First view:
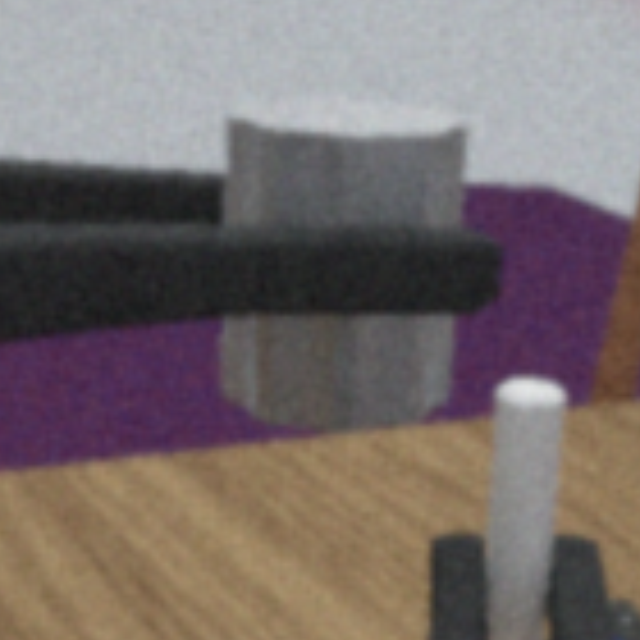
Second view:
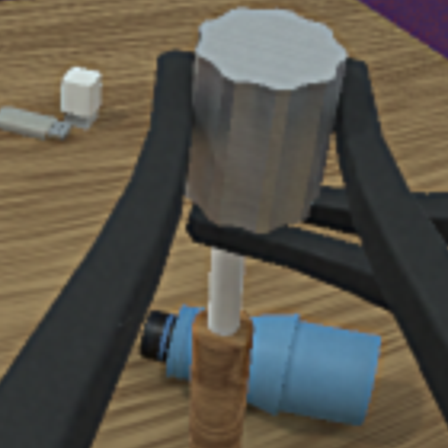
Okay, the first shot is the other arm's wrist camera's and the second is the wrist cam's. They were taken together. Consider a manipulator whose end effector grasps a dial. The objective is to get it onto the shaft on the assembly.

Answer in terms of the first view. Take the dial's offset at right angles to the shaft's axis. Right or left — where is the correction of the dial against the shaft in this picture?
Right

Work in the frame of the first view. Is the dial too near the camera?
Yes

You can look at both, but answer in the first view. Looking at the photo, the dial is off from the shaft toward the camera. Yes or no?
Yes

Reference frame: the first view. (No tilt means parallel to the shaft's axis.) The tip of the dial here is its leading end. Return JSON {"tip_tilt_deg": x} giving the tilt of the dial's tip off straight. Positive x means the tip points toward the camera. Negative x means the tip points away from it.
{"tip_tilt_deg": -2}

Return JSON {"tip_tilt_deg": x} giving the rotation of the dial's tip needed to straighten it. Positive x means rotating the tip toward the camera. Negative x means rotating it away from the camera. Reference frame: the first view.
{"tip_tilt_deg": 2}
